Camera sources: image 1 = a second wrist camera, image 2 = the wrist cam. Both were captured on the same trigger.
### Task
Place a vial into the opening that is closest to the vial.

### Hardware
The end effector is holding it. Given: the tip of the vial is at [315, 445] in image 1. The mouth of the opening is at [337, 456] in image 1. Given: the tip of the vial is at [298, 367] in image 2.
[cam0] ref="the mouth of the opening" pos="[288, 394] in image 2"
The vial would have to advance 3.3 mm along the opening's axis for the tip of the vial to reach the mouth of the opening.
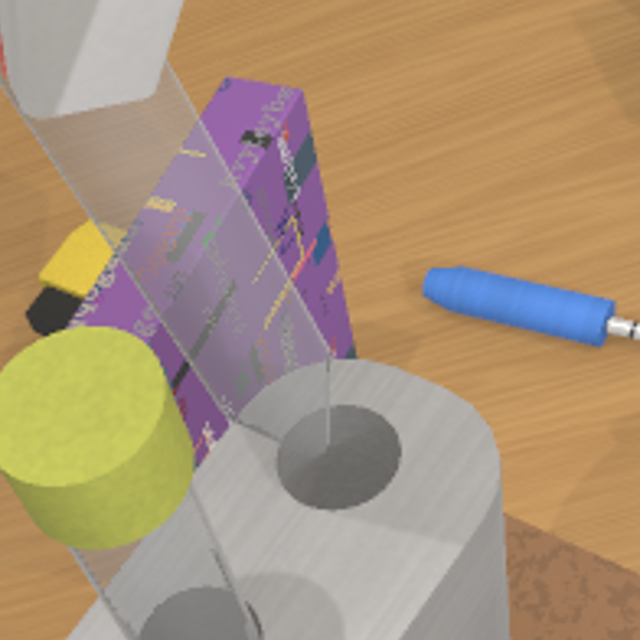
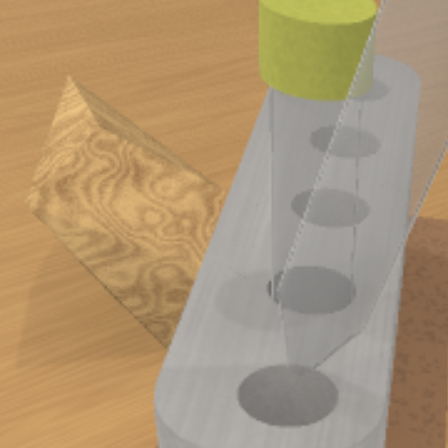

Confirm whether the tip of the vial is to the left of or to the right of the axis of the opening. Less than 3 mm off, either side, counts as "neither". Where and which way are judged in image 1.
neither

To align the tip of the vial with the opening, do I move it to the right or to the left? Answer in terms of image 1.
right

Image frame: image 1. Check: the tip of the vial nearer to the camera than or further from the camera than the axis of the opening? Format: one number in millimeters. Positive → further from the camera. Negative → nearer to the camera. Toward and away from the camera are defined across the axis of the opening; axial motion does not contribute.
-0.3

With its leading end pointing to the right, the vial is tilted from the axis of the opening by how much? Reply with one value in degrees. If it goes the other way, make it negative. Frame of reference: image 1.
12.0

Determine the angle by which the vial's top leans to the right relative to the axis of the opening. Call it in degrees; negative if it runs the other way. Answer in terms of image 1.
-12.0

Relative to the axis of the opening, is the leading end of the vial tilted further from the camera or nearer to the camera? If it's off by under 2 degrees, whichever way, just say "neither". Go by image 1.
nearer

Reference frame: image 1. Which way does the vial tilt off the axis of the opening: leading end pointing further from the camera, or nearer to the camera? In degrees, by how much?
nearer, 11.2 degrees
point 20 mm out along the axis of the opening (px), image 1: [306, 331]
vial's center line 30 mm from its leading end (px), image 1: [174, 218]
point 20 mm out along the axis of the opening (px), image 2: [289, 257]
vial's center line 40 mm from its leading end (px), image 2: [416, 76]
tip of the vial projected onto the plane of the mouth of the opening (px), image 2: [298, 388]
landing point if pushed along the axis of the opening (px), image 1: [320, 463]
